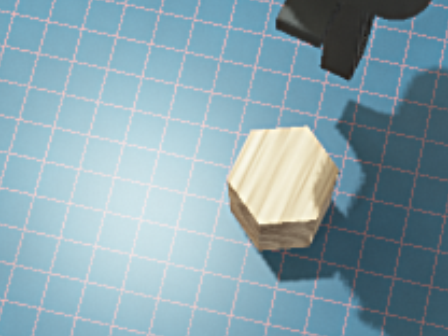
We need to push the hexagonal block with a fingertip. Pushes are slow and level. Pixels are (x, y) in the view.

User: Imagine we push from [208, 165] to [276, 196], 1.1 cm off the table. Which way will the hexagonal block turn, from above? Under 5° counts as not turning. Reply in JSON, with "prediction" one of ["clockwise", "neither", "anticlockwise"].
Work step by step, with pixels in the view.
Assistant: In the view, it goes mostly right.
The center of mass is at [281, 191]. Projected to the push's height, it's at [281, 198].
The push's line passes through the center of mass.
Pushing right, through the center of mass, slides it with almost no turn.
Answer: {"prediction": "neither"}
